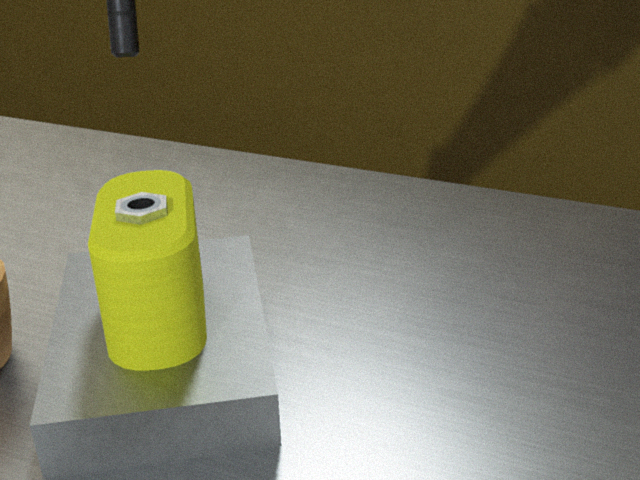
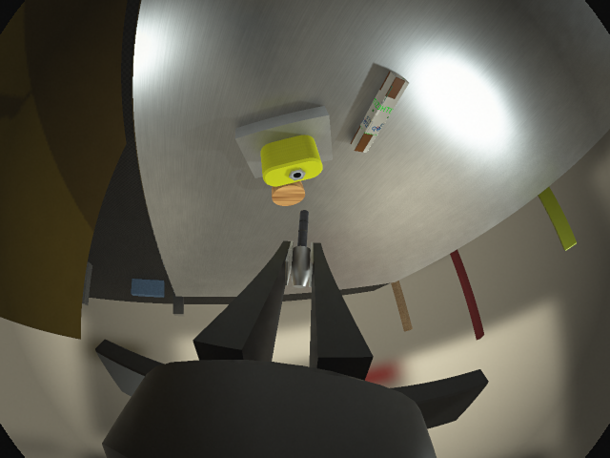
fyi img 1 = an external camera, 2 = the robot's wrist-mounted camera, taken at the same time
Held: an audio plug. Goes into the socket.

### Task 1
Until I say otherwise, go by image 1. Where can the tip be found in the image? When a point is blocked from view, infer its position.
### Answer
[125, 56]
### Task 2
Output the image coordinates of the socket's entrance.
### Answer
[141, 203]
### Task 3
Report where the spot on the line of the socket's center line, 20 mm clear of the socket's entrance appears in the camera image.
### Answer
[129, 127]
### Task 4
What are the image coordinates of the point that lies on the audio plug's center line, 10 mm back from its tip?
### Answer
[121, 11]
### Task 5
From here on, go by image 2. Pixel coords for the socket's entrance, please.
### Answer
[297, 175]
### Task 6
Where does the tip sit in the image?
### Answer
[304, 211]
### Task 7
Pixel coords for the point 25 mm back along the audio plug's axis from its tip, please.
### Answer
[302, 242]
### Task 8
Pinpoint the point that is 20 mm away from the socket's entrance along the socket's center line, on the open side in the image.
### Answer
[301, 194]
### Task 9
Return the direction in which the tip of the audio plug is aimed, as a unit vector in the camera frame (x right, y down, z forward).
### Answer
[0.06, -0.88, 0.47]
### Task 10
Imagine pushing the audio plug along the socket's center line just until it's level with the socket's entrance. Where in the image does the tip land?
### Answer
[296, 174]
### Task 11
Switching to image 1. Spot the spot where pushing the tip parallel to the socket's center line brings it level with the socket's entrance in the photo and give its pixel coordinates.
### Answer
[146, 202]
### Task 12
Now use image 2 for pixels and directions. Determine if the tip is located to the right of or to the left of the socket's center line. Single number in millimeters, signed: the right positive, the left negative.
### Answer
-1
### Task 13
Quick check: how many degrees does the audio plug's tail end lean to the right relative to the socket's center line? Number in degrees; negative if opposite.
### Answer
-14
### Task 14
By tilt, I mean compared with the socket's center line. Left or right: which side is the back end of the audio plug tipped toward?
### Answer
Left
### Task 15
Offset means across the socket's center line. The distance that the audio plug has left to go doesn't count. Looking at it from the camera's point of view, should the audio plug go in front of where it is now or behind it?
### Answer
behind
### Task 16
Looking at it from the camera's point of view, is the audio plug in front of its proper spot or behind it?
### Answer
front
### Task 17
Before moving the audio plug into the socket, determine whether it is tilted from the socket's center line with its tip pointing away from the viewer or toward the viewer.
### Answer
Away
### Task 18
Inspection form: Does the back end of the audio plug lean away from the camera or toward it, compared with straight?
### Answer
The back end leans 2° toward the camera.
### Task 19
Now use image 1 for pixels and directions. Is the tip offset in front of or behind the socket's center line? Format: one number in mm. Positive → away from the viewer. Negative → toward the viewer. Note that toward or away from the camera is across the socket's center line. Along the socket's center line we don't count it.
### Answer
0
